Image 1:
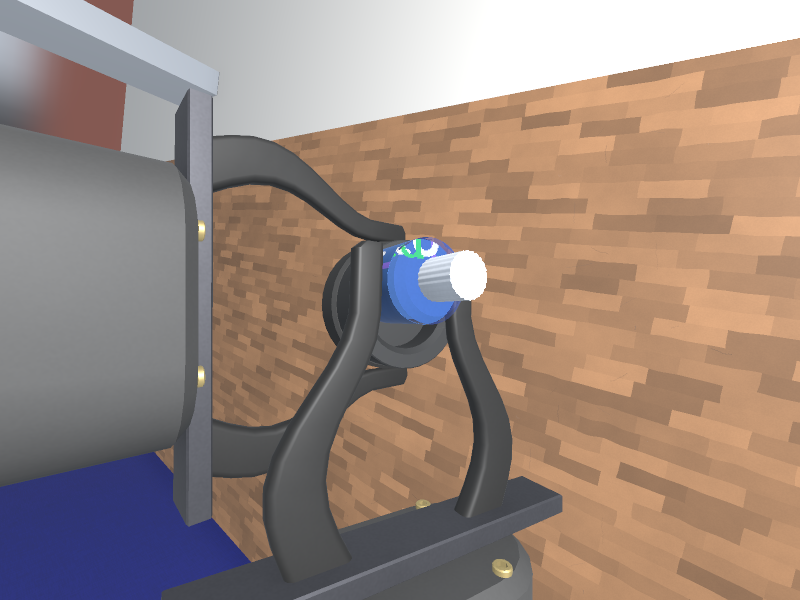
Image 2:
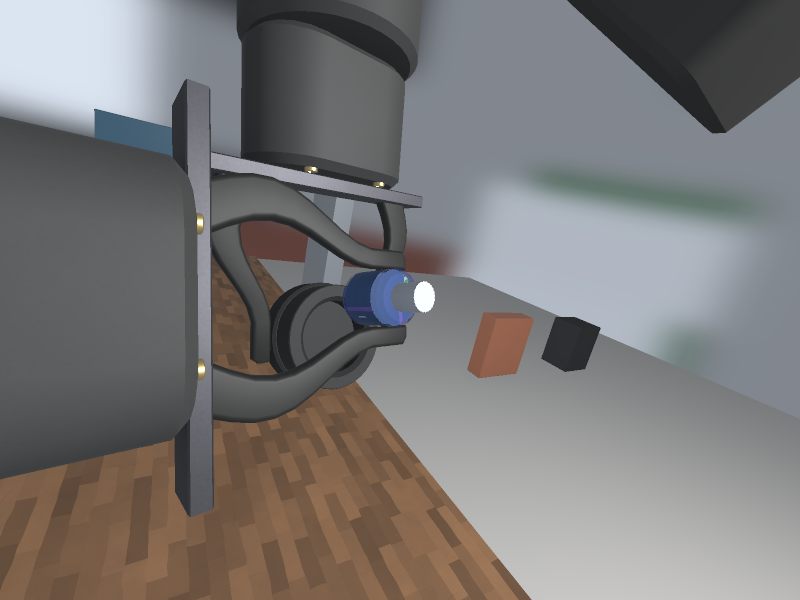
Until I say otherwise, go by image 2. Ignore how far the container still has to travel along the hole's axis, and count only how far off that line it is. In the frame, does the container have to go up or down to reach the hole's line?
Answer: It has to go down in the frame.

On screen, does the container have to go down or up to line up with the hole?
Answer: Down

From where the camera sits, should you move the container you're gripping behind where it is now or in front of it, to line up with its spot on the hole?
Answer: In front

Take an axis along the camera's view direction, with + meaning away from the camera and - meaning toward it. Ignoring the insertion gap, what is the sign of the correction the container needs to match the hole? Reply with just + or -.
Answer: -
